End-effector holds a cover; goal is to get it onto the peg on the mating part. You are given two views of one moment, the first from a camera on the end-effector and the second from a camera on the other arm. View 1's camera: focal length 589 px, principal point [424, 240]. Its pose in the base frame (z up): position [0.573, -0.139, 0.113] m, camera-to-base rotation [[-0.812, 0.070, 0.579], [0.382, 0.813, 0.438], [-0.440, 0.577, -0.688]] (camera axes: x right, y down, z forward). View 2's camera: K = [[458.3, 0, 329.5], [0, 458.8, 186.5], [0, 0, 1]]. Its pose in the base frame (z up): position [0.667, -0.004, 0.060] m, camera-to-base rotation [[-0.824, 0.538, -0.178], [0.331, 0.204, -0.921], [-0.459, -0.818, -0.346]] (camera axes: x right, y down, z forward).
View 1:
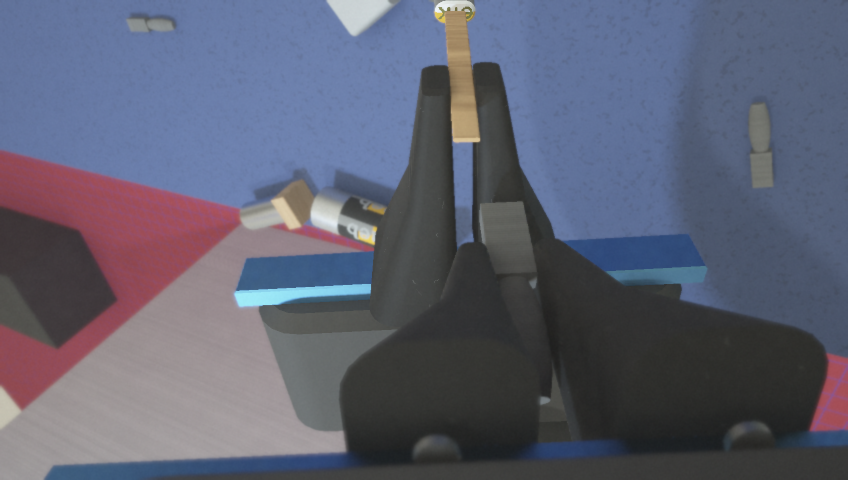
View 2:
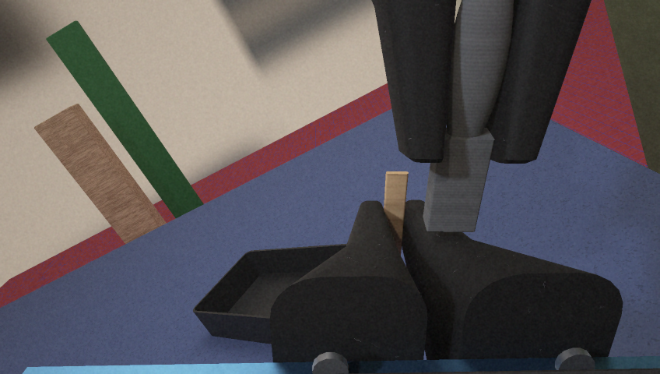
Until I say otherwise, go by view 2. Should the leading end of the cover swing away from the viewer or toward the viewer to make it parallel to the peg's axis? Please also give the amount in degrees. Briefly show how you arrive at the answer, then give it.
Leading end at [448, 224]
30 mm back along its center line: [473, 81]
If it were straight, that would be at [471, 83]
The difference has a component of 2.6 px away from the viewer
At about 2.21 px/mm, that's 2.6 / 2.21 = 1.2 mm
Its back end leans asin(1.2 / 30) = 2° that way, so its leading end points toward the viewer
Final answer: Away, 2°
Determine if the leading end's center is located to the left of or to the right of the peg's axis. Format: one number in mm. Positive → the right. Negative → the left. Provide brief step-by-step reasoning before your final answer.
Leading end at [448, 224], peg at [397, 172]
Gap along the axis ≈ 0.3 mm
Pushed straight on, it lands at [447, 226]
Its miss has a component of 56.1 px to the right
Scale that way ≈ 4.6 px/mm
Offset = 56.1 / 4.6 = 12.2 mm
Final answer: 12.2
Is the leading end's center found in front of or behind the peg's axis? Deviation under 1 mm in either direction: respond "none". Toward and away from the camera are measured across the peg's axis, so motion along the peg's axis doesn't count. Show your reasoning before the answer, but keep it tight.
View 2: leading end at [448, 224], peg at [397, 172]
View 1: leading end at [500, 209], peg at [466, 140]
Let g be the gap along the axis, d the offset away from view 2's camera, and s the offset to the right in view 2
s ≈ 12.2 mm
In view 2 it looks -9.8 mm out along the axis: 0.85 g + 0.53 d - 0.03 s = -9.8
In view 1 it looks 16.2 mm out along the axis: 0.65 g - 0.73 d + 0.23 s = 16.2
Solving: g = 0.2 mm, d = -18.2 mm
Final answer: In front
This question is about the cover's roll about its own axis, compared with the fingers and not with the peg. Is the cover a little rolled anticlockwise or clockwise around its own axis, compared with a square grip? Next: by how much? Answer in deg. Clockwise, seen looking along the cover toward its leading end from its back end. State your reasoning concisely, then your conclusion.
Across its leading end, its midline runs from [424, 224] to [471, 225]
Square in the fingers, that would run from [424, 224] to [471, 225]
So it's rolled about 0°
Final answer: 0°
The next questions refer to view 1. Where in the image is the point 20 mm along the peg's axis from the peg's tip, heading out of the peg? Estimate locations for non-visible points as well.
[473, 214]
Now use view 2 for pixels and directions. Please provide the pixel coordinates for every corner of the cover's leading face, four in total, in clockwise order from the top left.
[422, 216], [468, 217], [475, 233], [426, 232]
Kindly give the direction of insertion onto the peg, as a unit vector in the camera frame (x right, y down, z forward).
[0.02, 0.83, 0.56]
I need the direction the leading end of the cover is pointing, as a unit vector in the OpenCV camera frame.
[0.00, 0.85, 0.53]
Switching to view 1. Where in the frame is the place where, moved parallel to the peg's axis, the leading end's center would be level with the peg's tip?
[500, 208]
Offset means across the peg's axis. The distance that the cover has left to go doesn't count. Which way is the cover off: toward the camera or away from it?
Away from the camera, 21.2 mm.
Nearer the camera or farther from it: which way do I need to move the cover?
Nearer the camera.
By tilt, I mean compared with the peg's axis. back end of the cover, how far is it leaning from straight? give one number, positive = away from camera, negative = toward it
-2°
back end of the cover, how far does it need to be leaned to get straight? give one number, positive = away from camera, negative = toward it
+2°
